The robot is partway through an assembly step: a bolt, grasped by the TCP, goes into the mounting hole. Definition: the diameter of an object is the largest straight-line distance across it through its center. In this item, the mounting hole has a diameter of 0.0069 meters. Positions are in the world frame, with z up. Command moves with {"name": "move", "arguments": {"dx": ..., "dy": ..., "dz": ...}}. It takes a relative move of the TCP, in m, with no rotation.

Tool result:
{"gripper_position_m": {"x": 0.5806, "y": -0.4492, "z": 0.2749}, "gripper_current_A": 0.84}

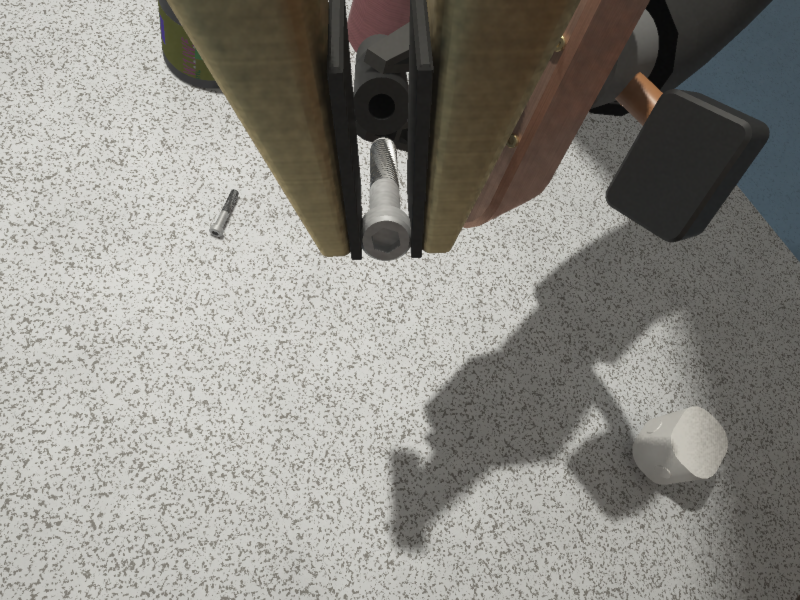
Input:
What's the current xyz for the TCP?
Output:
{"x": 0.5806, "y": -0.4492, "z": 0.2749}
